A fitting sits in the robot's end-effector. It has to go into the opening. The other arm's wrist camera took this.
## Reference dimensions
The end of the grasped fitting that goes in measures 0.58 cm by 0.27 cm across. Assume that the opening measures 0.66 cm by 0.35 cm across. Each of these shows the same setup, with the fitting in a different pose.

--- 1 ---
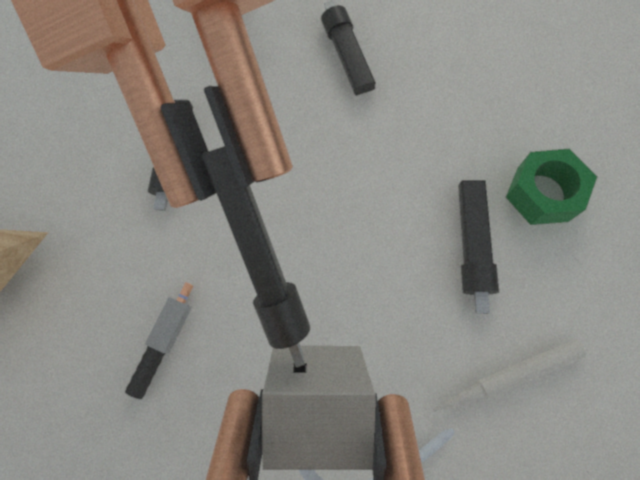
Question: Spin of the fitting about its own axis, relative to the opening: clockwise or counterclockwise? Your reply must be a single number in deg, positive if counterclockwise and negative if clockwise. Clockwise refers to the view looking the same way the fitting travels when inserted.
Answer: 3

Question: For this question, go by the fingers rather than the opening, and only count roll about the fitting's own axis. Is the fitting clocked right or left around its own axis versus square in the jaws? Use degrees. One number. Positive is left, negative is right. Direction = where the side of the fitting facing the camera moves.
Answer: -17

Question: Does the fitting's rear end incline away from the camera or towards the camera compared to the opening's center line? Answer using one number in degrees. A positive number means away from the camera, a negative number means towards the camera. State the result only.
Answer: -7
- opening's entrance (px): (299, 367)

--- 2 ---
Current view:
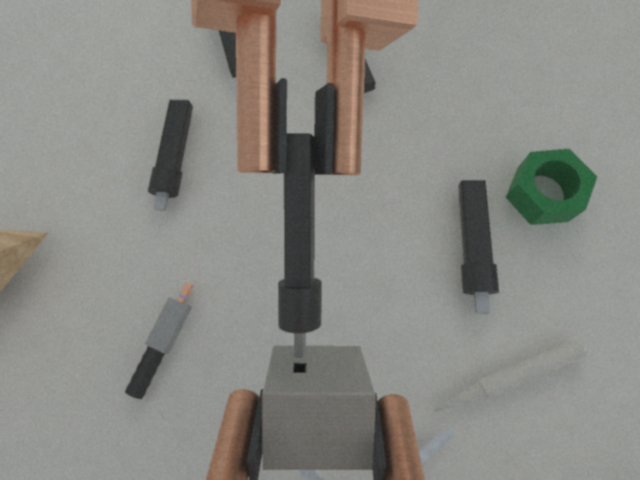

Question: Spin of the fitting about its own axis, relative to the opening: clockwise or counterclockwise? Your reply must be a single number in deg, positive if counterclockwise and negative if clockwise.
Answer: -7

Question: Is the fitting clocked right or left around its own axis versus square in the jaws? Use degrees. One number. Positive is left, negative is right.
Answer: 24

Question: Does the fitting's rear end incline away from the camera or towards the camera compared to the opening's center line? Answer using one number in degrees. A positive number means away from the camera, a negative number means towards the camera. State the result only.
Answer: 0
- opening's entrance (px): (299, 367)

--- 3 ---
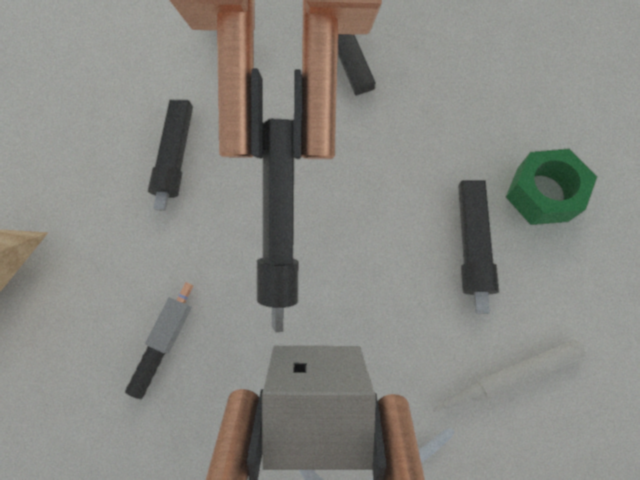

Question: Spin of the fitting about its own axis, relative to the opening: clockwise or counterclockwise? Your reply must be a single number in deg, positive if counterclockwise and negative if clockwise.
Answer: 17

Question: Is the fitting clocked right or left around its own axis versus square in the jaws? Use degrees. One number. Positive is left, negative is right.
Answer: -17

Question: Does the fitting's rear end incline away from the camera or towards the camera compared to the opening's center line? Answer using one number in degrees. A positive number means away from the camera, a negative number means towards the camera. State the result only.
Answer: 0
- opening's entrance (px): (299, 367)

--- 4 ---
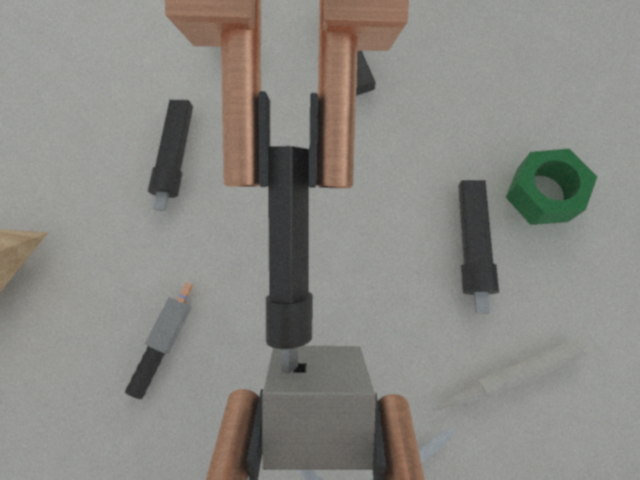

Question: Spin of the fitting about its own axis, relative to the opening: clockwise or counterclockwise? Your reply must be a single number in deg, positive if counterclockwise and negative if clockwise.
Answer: -26

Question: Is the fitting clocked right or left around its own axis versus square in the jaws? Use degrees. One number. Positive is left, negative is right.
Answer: 26

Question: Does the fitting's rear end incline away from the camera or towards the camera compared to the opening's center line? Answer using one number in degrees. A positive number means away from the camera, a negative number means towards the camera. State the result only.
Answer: 0
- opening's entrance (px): (299, 367)

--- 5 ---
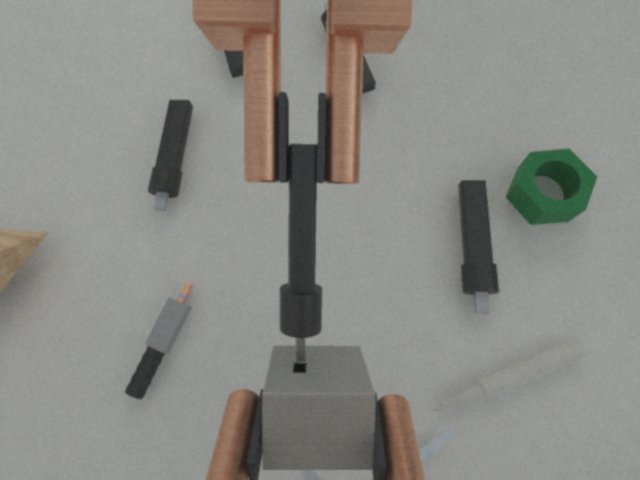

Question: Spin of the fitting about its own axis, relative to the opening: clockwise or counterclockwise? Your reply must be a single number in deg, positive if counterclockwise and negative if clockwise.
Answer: 5

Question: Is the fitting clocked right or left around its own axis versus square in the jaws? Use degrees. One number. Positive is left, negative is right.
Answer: -6

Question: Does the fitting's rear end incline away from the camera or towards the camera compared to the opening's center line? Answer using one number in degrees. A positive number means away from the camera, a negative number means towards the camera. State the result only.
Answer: 0
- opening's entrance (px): (299, 367)

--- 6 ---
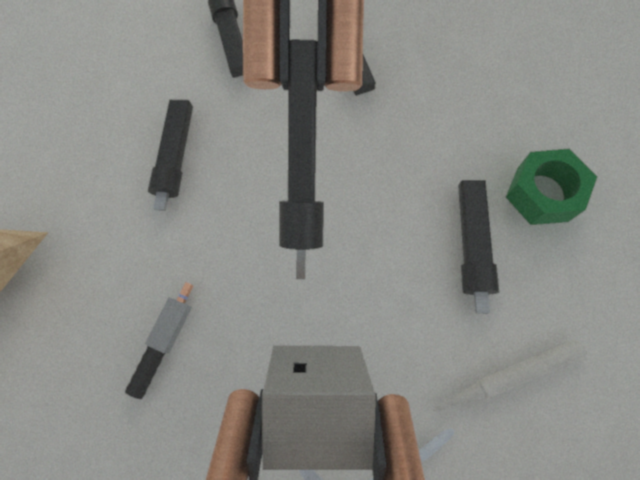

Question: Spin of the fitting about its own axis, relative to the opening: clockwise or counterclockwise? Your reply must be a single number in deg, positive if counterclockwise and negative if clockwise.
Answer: 0

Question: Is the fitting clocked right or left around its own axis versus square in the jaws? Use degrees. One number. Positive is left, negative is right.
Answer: 0

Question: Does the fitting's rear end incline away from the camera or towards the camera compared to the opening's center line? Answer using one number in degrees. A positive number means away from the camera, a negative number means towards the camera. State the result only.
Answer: 0
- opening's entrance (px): (299, 367)

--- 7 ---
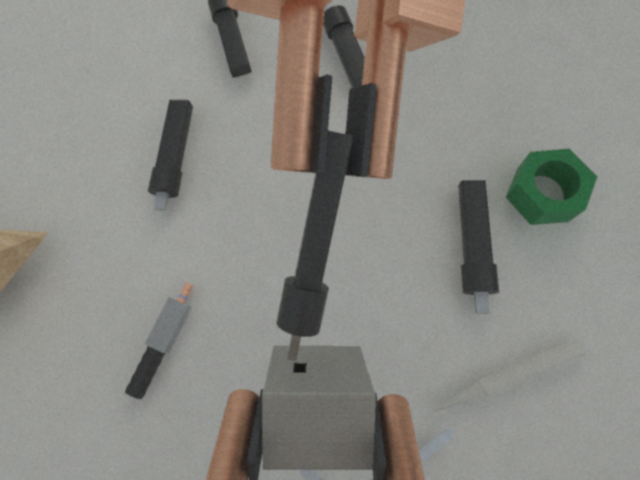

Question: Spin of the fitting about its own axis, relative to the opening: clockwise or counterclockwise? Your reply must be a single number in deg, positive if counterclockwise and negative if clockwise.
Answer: 1

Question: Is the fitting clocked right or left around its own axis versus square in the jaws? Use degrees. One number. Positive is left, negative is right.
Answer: 23
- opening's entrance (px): (299, 367)
